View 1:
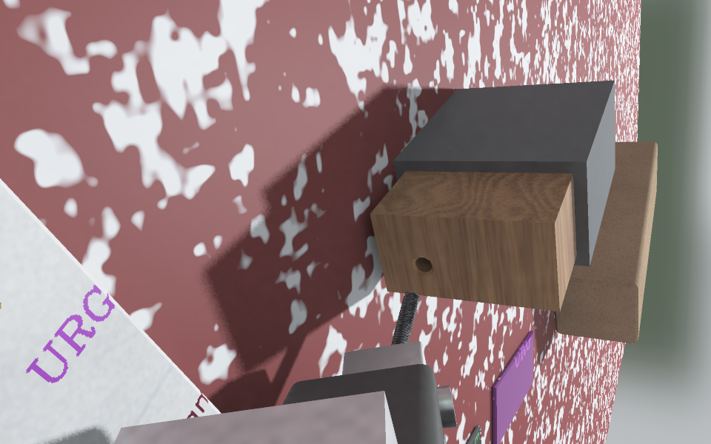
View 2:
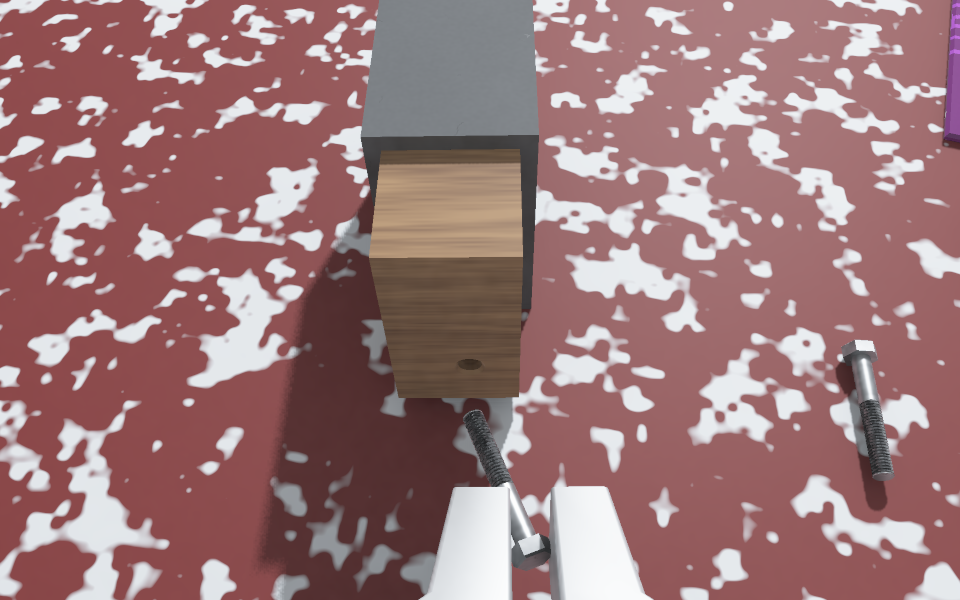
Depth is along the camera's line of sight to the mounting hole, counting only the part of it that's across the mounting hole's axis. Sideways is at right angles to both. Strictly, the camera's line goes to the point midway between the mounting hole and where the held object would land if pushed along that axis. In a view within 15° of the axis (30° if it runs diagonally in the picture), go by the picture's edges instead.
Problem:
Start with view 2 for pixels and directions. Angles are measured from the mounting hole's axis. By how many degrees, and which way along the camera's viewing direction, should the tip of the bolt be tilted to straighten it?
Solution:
5° toward the camera
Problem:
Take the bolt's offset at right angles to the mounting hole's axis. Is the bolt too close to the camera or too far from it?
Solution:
Too close
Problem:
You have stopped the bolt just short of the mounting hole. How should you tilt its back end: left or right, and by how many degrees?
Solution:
Left, 21°
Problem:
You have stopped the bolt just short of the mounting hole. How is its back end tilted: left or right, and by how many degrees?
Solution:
Right, 21°
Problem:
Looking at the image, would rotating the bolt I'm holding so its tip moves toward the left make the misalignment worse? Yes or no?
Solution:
Yes
